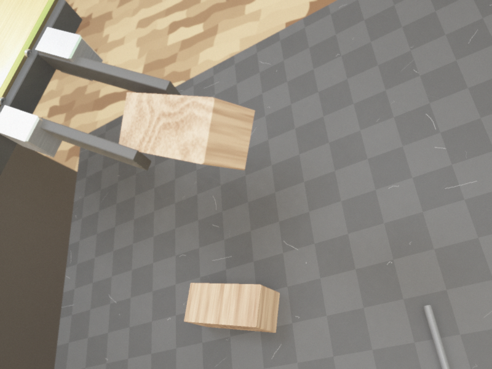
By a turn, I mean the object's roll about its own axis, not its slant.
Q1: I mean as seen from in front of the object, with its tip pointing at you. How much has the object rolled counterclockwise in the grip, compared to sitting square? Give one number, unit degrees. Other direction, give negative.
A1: 19

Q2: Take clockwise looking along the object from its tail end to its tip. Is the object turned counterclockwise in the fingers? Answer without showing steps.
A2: no

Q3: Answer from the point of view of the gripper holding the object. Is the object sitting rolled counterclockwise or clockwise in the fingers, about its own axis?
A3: clockwise

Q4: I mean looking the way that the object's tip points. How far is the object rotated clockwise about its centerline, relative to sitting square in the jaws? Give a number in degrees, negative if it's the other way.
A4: 19
